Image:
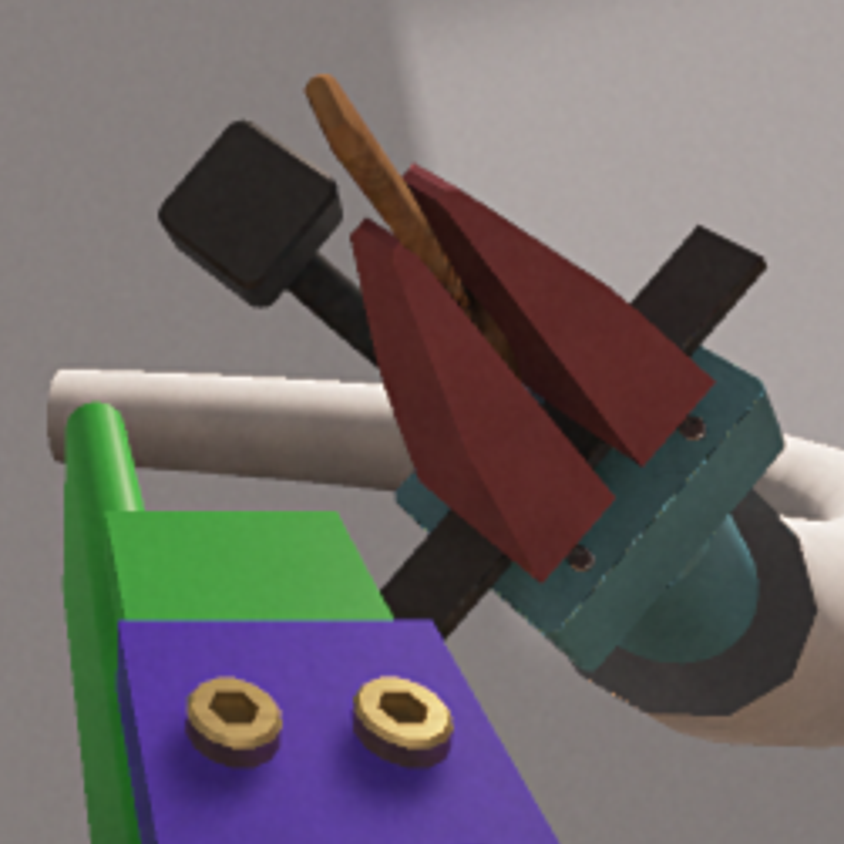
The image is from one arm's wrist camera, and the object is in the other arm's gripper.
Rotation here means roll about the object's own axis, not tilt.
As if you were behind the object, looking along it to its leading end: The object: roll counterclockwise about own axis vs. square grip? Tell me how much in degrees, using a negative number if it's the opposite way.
28
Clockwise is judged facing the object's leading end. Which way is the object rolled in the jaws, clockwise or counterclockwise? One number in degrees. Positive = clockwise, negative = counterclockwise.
28
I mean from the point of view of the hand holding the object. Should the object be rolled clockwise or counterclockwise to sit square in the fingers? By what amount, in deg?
28 deg clockwise
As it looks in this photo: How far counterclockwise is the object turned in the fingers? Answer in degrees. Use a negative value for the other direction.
-28
